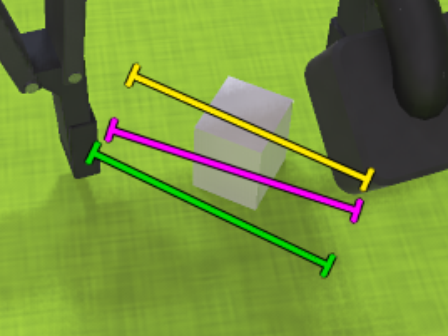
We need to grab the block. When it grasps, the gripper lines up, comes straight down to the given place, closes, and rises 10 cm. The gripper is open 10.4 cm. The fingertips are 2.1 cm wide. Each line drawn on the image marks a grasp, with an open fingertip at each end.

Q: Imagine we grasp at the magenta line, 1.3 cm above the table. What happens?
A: It's held firmly, and lifts cleanly.
